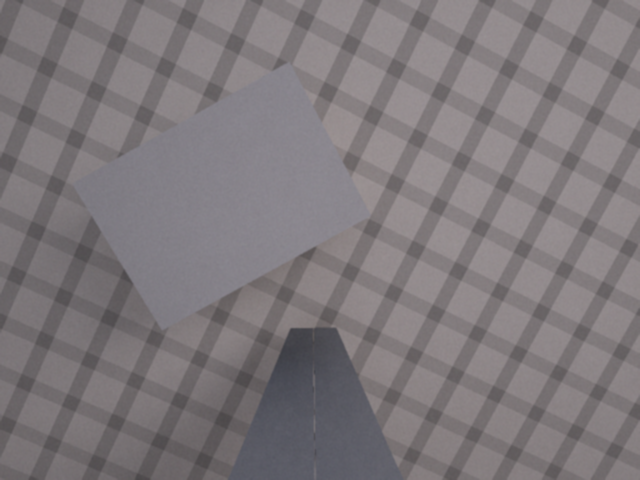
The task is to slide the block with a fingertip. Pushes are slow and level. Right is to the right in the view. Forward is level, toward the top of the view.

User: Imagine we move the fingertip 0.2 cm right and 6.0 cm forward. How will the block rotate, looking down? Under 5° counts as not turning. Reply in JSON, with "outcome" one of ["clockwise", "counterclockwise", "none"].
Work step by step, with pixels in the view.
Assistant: The push goes from [313, 339] to [319, 151].
In the view, it goes mostly up.
The center of mass is at [234, 201]. Projected to the push's height, it's at [239, 202].
The push's line passes right of the center of mass.
Pushing up, right of the center of mass, turns it counterclockwise.
Answer: {"outcome": "counterclockwise"}
